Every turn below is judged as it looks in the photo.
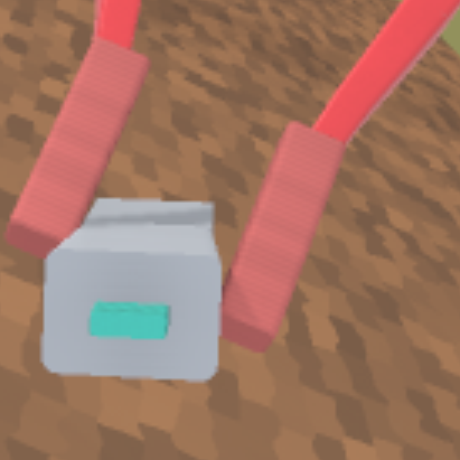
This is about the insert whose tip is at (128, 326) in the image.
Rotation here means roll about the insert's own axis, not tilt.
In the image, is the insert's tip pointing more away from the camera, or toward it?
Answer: Toward
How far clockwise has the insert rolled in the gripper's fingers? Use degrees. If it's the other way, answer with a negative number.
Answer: -21
